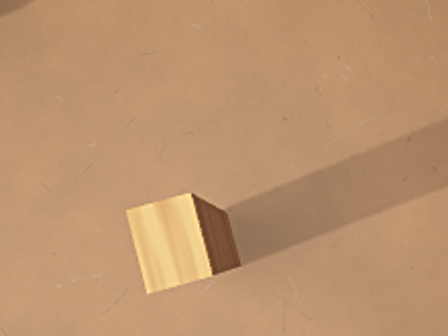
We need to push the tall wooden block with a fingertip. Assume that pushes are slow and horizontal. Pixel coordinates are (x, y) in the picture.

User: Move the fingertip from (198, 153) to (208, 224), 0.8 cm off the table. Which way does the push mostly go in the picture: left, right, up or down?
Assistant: down

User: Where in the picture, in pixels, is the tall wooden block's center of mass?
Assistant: (196, 244)

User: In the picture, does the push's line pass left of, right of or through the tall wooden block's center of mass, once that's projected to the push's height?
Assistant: Through it

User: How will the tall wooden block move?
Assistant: It slides along with almost no turn.
